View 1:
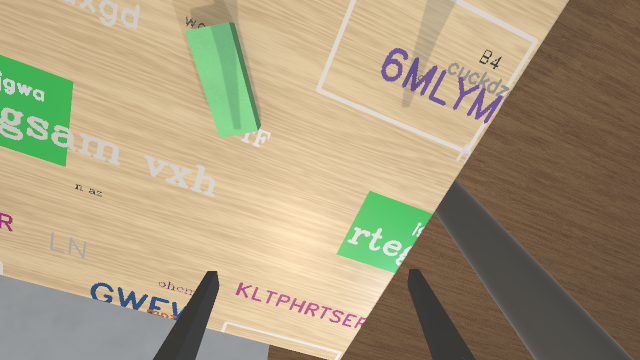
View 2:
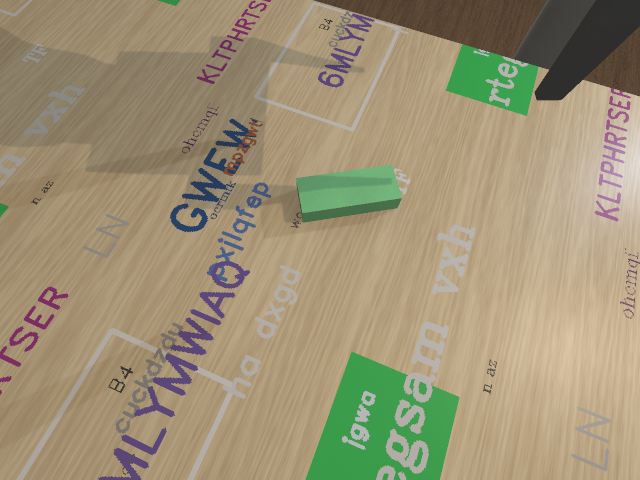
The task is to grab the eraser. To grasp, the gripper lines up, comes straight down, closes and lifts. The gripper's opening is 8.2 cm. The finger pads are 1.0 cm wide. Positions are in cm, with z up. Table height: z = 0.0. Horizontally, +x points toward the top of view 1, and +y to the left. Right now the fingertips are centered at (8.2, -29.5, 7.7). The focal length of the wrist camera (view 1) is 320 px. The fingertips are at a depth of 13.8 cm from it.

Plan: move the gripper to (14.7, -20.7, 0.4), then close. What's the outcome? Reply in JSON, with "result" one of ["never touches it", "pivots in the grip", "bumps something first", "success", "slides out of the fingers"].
{"result": "bumps something first"}

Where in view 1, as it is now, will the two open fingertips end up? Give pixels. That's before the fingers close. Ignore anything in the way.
(73, 96) and (225, 96)

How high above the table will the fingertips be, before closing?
0.4 cm

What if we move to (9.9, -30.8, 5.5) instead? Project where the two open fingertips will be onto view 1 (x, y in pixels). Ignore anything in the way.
(252, 219) and (425, 217)

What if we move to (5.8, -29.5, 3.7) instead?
(242, 264) and (385, 262)

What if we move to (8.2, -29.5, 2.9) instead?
(240, 219) and (385, 218)

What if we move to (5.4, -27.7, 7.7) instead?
(185, 326) and (361, 323)

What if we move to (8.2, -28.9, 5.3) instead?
(218, 245) and (382, 243)

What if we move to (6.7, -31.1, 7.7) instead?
(256, 303) and (437, 301)
